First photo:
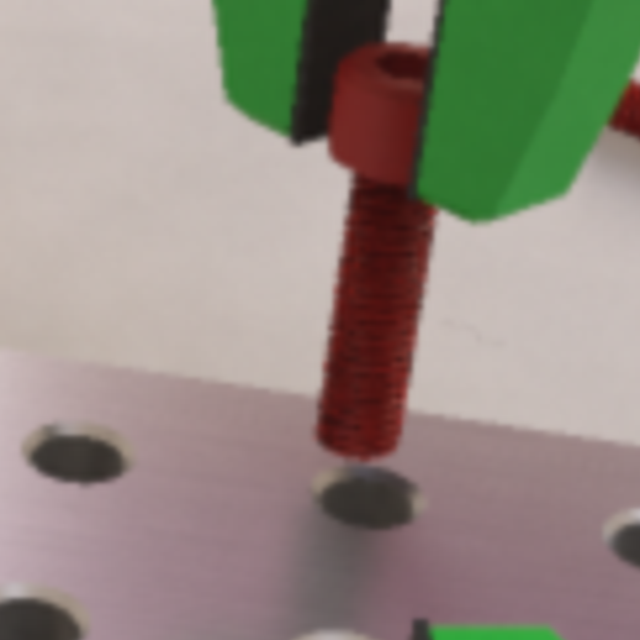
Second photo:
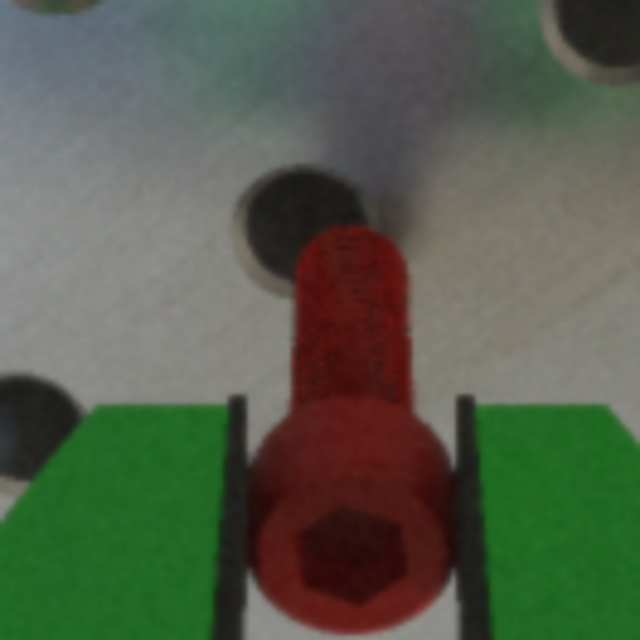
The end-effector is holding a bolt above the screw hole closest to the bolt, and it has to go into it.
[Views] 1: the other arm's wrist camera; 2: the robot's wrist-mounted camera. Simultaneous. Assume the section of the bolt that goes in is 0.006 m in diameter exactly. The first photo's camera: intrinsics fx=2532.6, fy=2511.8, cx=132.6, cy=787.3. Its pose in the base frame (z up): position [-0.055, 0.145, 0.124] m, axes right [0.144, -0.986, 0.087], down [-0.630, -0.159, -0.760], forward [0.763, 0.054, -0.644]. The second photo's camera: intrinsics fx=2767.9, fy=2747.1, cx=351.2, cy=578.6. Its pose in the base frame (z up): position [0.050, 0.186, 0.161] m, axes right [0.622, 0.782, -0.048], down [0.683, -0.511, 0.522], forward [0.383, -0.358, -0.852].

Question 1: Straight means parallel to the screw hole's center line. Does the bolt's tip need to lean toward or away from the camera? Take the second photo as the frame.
It needs to lean away from the camera.

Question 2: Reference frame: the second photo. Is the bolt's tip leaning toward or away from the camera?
It's leaning toward the camera.

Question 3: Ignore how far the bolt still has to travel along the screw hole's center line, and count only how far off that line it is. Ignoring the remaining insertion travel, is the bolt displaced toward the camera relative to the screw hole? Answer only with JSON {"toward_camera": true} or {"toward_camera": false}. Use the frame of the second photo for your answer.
{"toward_camera": false}

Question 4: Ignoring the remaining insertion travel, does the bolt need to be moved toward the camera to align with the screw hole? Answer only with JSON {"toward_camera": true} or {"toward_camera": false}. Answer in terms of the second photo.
{"toward_camera": true}

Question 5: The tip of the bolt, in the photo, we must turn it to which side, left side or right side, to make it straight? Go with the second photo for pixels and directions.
right

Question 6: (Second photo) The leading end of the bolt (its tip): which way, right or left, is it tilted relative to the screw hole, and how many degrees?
Left, 3.0°
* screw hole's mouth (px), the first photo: [367, 496]
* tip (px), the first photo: [356, 440]
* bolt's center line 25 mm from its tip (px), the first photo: [410, 89]
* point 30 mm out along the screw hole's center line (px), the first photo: [440, 85]
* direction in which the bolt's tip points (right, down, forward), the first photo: [-0.08, 0.80, 0.60]
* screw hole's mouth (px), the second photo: [306, 234]
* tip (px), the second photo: [351, 274]
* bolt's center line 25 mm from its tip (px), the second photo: [351, 537]
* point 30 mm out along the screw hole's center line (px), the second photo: [262, 523]
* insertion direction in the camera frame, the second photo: [0.05, -0.52, 0.85]
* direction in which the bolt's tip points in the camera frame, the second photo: [0.00, -0.55, 0.83]
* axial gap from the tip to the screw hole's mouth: 3 mm
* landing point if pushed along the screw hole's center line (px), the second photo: [354, 251]
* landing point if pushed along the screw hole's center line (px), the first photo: [350, 475]
